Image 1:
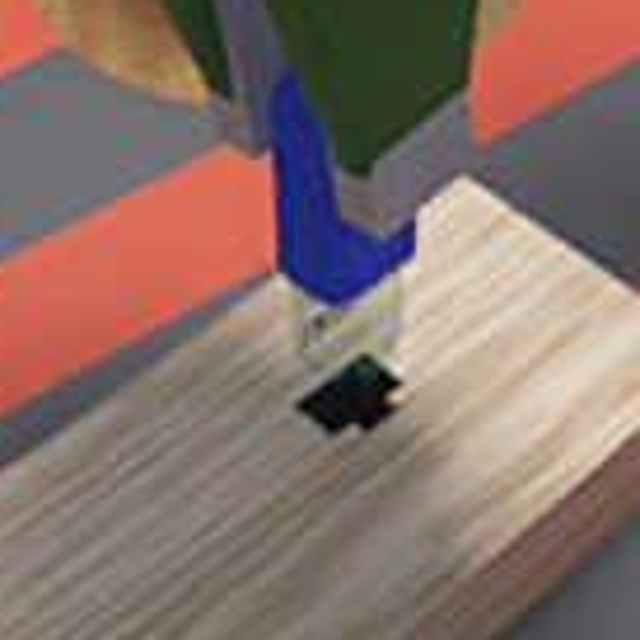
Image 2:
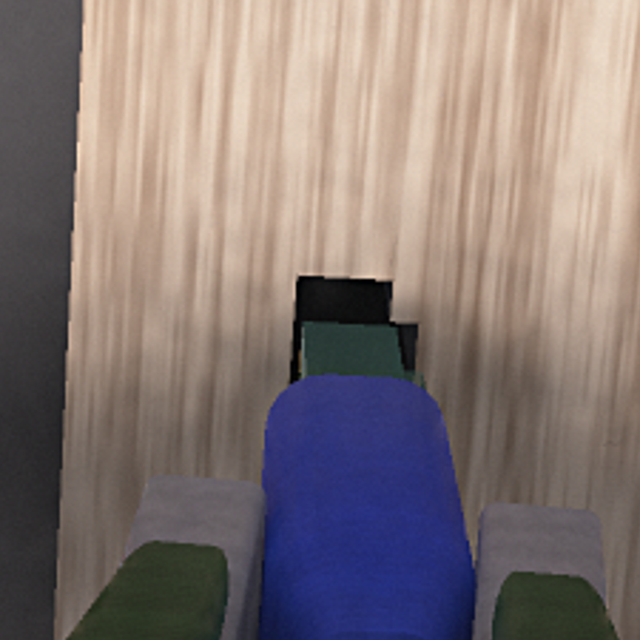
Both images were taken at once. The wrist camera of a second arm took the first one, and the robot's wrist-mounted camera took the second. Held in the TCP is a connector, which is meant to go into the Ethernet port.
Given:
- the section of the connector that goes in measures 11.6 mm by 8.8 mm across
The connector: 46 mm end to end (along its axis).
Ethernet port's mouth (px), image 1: (349, 394)
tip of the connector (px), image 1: (348, 344)
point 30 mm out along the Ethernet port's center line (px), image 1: (346, 220)
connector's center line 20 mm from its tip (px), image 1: (346, 225)
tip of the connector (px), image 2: (343, 399)
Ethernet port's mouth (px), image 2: (339, 354)
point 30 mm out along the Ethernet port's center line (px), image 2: (354, 521)
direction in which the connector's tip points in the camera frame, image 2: [-0.08, -0.23, 0.97]
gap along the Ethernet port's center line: 9 mm
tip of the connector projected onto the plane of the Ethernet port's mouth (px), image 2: (339, 354)
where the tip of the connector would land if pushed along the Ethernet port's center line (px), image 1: (349, 394)
